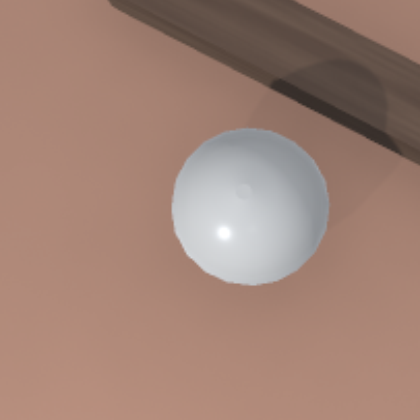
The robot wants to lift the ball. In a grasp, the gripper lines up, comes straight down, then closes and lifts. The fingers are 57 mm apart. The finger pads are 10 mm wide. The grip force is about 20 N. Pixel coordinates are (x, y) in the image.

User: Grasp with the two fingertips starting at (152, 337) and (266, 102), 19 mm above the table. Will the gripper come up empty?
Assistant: No.
